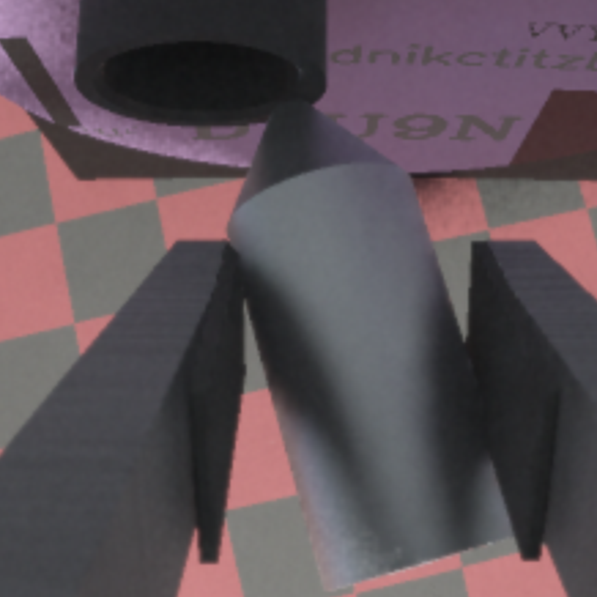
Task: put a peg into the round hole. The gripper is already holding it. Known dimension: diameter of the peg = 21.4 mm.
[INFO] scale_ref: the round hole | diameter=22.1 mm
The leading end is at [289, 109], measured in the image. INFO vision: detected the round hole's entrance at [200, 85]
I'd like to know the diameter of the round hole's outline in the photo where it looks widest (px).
197
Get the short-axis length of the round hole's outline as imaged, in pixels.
74
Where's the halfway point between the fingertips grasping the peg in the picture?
[356, 308]
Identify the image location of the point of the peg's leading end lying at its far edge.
[289, 117]
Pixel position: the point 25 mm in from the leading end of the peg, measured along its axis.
[349, 308]
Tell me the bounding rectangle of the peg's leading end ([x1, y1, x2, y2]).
[271, 99, 307, 118]
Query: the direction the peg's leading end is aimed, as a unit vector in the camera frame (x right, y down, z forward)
[-0.27, -0.93, 0.24]
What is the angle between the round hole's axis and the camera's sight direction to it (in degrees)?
68
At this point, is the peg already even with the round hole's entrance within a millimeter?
yes
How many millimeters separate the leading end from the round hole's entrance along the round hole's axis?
0.8 mm
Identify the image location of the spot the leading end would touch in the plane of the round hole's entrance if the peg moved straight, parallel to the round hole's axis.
[289, 103]
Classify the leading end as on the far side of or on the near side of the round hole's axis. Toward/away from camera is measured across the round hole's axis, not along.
far side
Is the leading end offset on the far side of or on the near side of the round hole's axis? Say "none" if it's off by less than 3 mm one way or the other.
far side
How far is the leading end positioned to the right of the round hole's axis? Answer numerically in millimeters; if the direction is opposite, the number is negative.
10.2
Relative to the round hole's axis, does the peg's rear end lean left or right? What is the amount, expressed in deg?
15° right
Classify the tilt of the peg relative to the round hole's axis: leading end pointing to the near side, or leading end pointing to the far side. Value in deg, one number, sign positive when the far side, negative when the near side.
8
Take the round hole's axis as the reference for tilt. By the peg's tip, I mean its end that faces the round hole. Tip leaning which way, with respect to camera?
Away from the camera.
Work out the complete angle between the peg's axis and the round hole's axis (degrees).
17
